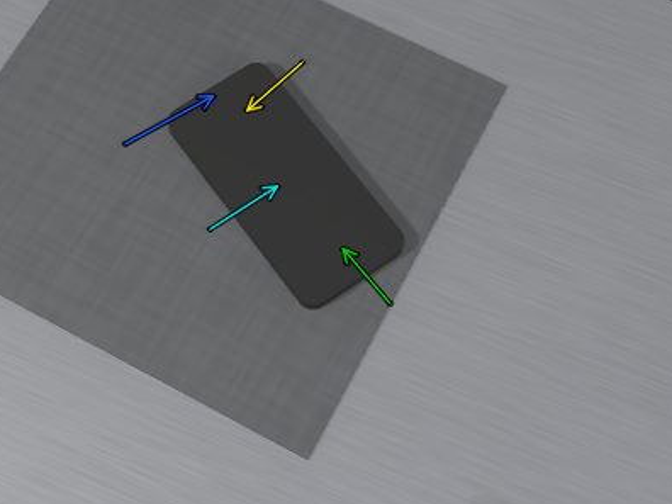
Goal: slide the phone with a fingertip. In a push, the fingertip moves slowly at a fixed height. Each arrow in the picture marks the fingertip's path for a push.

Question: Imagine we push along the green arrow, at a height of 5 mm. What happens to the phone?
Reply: It slides along with almost no turn.
